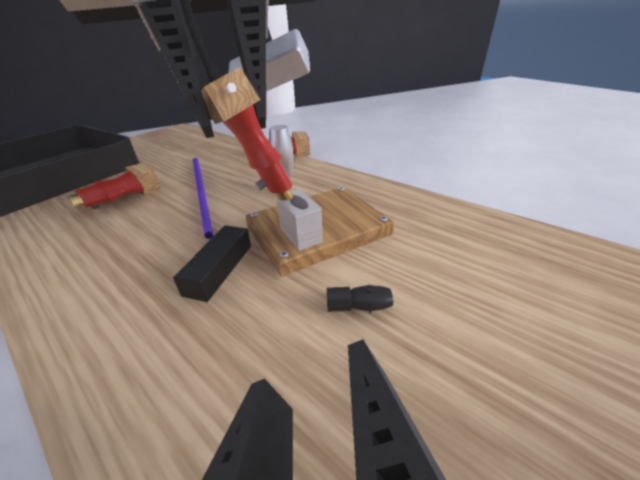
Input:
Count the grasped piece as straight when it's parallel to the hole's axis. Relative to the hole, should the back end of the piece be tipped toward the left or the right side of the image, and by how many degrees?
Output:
Toward the right side, 23 degrees

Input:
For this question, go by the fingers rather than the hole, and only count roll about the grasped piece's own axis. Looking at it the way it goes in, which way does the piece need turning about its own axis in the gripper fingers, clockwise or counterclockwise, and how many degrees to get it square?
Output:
12° clockwise

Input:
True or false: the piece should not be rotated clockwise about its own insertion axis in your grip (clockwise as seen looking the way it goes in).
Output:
False

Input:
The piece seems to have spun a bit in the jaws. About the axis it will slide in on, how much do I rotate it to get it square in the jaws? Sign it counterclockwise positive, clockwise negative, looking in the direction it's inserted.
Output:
-12°

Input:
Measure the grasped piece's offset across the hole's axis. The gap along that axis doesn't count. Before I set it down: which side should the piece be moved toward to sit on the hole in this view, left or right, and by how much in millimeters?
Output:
Right, 7.4 millimeters

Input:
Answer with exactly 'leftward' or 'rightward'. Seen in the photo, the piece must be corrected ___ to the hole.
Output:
rightward

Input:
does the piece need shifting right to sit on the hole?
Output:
yes

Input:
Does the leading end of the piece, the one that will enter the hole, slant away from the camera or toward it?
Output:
toward
